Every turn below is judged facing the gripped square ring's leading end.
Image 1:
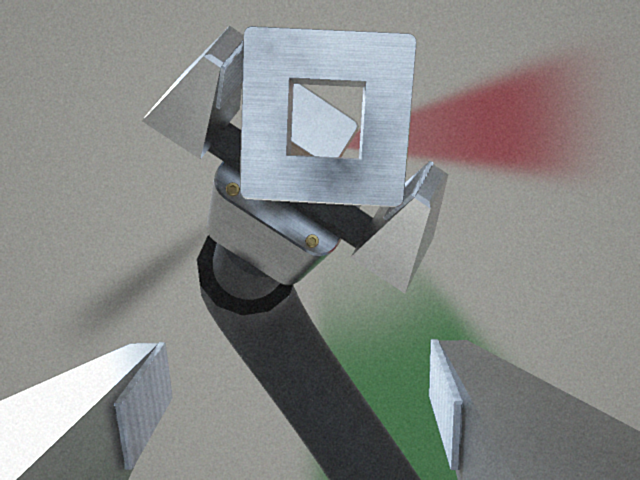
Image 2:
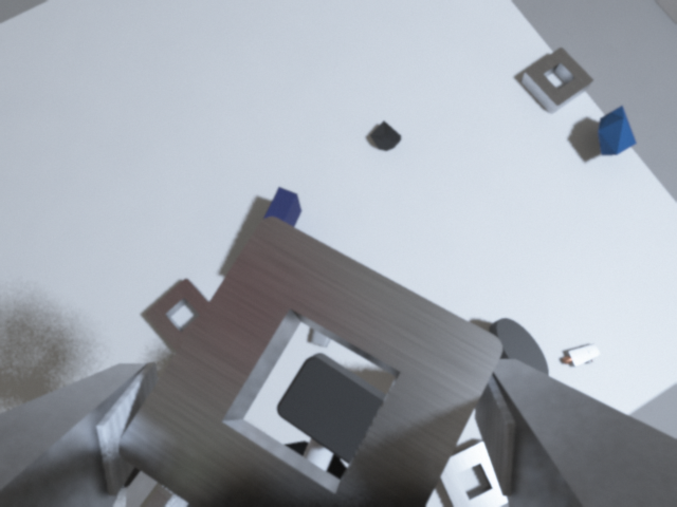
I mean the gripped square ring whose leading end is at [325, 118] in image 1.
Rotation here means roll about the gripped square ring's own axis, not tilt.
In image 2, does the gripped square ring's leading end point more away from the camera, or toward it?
away
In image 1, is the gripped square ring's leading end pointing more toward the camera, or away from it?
toward
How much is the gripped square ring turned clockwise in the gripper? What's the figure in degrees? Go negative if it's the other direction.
-30.4
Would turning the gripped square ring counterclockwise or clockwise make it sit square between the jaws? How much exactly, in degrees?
30.4° clockwise
